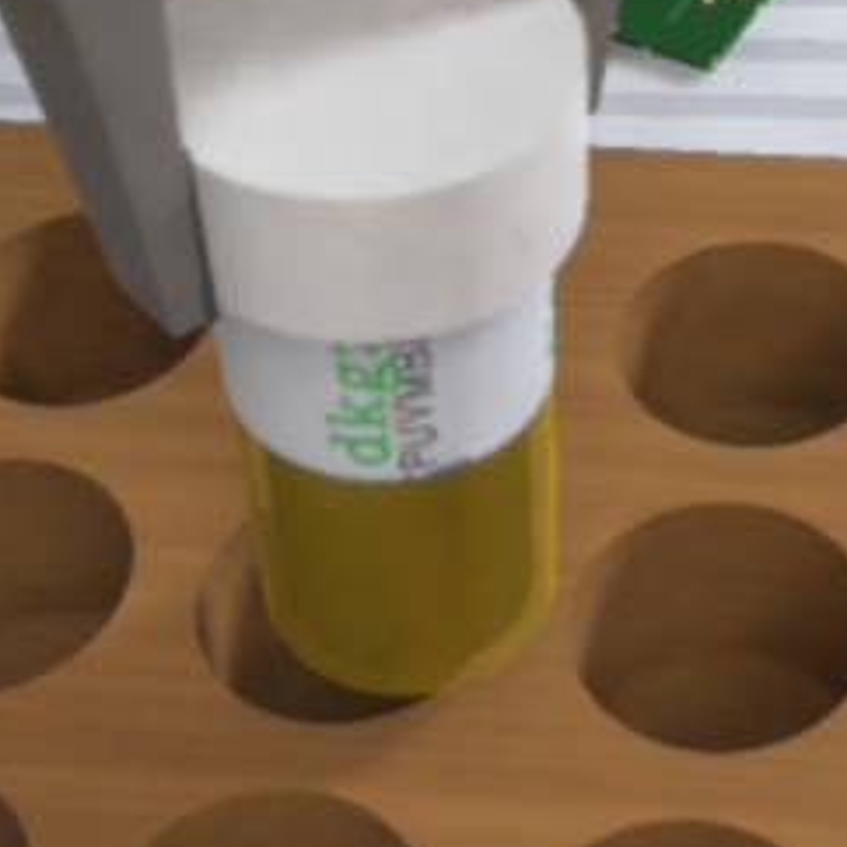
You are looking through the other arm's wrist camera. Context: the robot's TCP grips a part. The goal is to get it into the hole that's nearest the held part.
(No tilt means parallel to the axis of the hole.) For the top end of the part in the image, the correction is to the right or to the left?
left
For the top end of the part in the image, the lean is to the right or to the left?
right
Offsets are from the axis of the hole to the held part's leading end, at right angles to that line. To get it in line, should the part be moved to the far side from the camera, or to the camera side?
To the far side from the camera, 5.2 mm.
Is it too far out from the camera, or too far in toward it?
Too far in toward the camera, 5.2 mm.
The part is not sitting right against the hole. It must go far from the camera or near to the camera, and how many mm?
Far from the camera, by 5.2 mm.
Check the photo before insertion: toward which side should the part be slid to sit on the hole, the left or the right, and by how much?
The left, 6.5 mm
